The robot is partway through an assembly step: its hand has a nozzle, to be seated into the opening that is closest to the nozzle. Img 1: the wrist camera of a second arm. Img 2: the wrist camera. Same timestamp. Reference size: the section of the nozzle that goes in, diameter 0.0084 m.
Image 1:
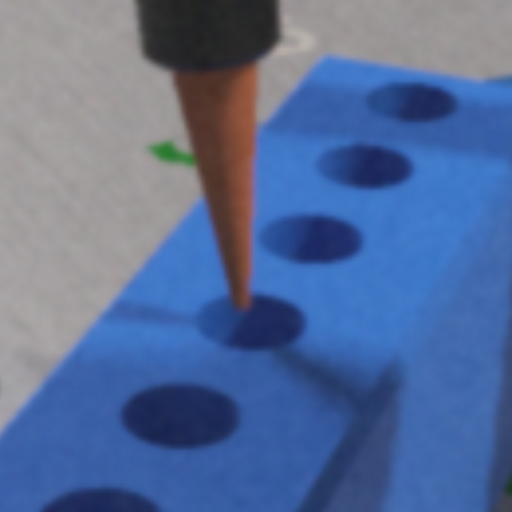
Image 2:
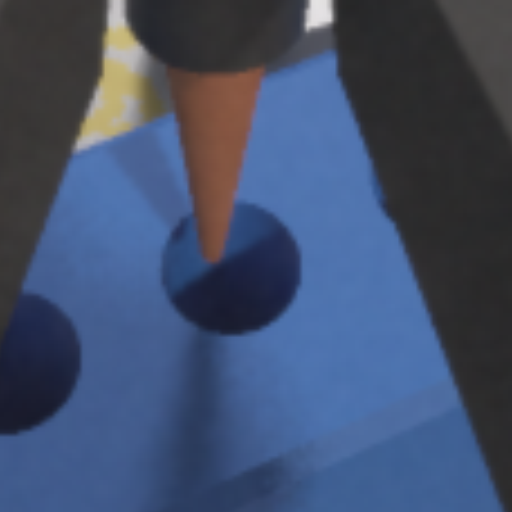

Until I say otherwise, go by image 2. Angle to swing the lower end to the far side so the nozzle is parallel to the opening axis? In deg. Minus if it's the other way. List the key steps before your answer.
If it were straight, the nozzle would be seen about 28° from end-on
It's seen about 39° from end-on
Its top leans 39 - 28 = 11° to the far side, so its lower end points to the near side
Final answer: 11
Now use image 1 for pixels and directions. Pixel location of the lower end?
[241, 306]
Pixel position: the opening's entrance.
[250, 321]
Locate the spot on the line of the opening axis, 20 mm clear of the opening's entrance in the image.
[257, 133]
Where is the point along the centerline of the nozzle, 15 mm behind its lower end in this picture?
[224, 157]
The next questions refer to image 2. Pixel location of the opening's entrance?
[231, 266]
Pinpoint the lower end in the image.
[211, 253]
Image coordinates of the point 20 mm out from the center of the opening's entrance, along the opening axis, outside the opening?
[232, 127]
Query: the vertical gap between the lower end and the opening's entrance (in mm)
2.3 mm
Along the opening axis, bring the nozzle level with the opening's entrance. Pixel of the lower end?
[211, 267]
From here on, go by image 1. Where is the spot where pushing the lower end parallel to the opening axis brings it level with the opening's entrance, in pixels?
[240, 326]
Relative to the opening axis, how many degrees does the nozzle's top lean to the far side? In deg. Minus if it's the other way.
8
